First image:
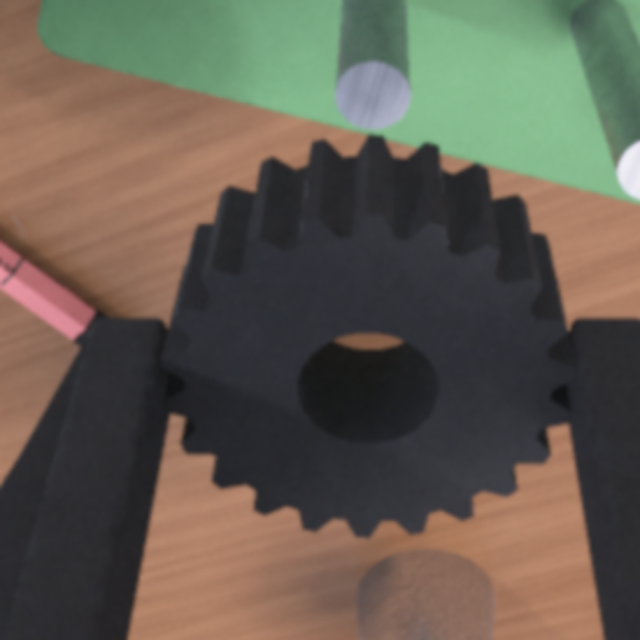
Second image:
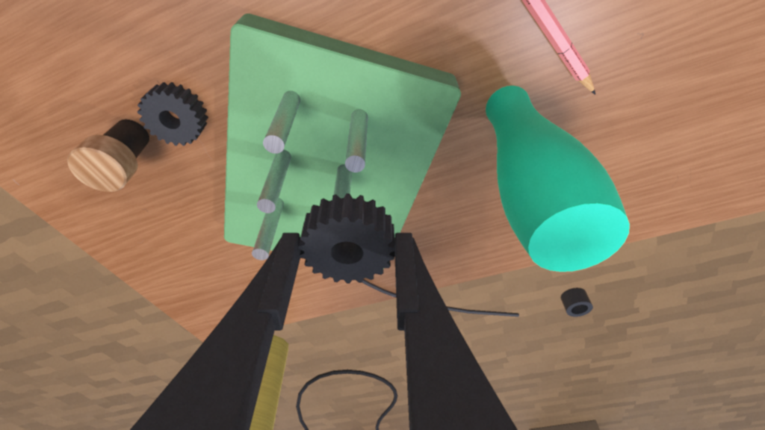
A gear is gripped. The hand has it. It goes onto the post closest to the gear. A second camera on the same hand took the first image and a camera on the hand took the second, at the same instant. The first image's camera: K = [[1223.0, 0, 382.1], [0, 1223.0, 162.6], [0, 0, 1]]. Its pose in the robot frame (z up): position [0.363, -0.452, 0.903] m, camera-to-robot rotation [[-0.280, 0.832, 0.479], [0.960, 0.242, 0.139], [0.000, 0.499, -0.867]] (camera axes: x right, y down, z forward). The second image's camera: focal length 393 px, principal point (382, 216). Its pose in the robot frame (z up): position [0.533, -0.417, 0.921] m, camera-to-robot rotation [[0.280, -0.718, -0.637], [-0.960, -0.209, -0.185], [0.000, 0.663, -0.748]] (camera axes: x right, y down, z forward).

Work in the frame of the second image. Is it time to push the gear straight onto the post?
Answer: Yes. It's lined up and straight, so slide it straight on.
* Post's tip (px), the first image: (372, 96)
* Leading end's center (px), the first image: (370, 298)
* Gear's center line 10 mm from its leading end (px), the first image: (368, 367)
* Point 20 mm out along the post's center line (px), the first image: (371, 177)
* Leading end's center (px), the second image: (349, 228)
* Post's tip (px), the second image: (355, 164)
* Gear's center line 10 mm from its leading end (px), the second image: (347, 247)
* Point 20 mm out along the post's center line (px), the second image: (352, 190)
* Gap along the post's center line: 43 mm
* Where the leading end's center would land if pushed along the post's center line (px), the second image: (355, 165)
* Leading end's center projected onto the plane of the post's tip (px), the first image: (373, 90)
